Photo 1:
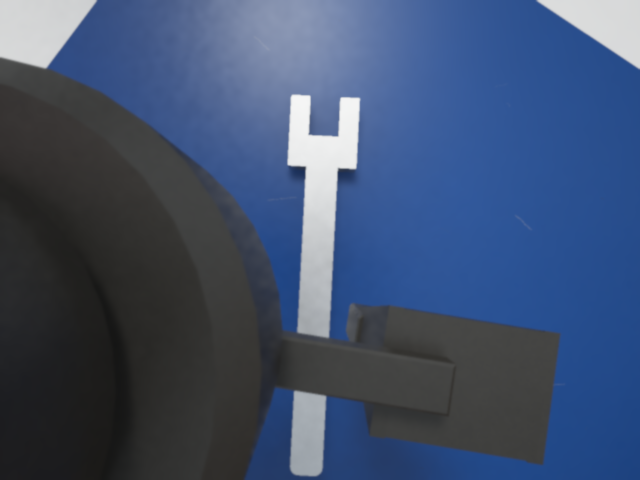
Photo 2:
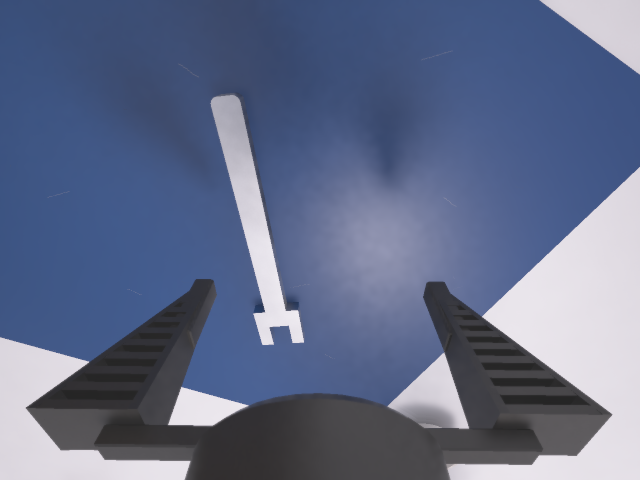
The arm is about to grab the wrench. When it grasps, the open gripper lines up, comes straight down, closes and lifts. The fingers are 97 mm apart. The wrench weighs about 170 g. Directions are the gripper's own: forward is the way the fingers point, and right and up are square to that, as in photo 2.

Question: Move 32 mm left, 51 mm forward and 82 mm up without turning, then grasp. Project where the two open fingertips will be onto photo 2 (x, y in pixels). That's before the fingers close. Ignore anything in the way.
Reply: (149, 79) and (358, 81)

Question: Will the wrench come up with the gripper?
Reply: No

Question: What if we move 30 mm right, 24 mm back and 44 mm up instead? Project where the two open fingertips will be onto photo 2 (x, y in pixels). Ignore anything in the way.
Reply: (263, 232) and (559, 235)

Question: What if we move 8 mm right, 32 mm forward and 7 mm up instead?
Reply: (244, 238) and (424, 240)

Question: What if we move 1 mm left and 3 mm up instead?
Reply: (211, 282) and (422, 284)

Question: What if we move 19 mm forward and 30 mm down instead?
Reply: (233, 306) and (405, 308)

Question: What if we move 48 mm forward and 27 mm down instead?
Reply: (244, 270) and (396, 271)

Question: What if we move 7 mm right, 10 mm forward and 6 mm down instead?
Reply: (238, 284) and (431, 286)
